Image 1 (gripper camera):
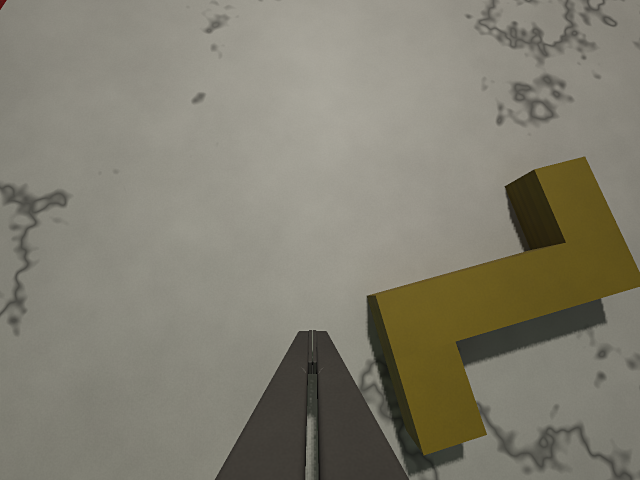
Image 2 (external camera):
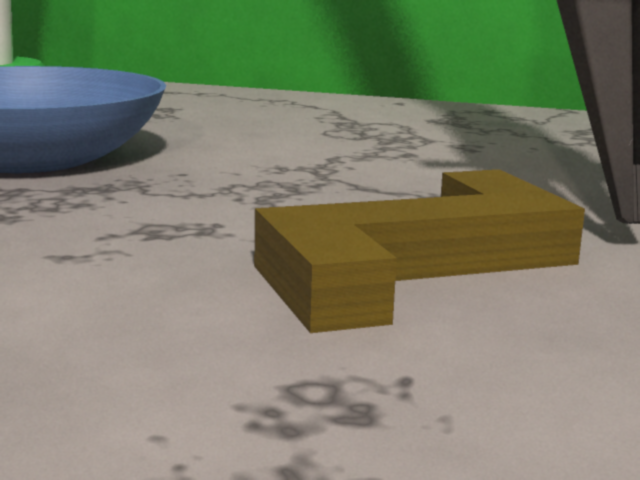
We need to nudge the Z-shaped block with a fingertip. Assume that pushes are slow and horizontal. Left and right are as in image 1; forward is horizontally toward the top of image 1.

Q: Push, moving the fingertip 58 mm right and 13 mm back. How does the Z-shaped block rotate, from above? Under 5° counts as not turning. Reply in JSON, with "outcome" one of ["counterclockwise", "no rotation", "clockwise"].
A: {"outcome": "counterclockwise"}

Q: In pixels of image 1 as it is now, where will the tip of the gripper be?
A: (438, 363)

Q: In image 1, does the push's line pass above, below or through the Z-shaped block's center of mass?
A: Below it

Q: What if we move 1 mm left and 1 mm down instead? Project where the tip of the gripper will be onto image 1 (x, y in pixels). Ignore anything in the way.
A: (309, 335)
